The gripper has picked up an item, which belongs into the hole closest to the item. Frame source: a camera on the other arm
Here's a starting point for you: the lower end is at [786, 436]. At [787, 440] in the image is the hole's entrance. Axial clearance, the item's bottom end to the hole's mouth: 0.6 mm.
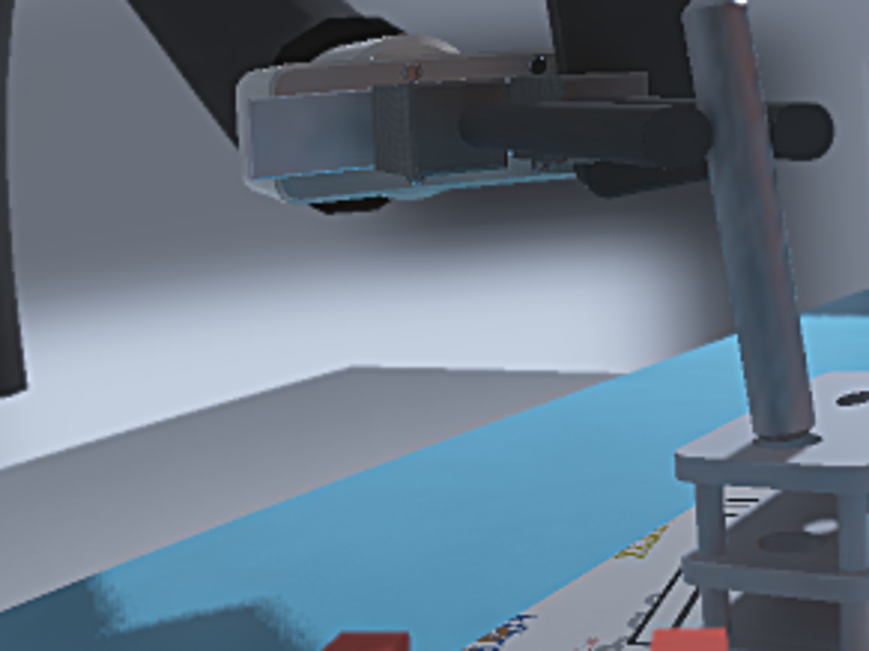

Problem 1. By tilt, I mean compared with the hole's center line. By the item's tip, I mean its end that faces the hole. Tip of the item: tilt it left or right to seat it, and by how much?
Left by 6°

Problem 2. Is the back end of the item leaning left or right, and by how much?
Left, 6°

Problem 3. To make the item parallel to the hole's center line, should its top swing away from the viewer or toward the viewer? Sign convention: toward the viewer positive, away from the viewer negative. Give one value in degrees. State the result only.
-1
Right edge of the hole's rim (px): [823, 438]
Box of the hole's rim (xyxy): [751, 432, 823, 448]
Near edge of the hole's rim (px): [787, 448]
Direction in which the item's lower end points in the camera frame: [0.17, 0.95, 0.25]
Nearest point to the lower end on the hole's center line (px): [787, 437]
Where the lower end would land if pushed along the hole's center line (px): [786, 439]
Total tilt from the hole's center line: 6 degrees
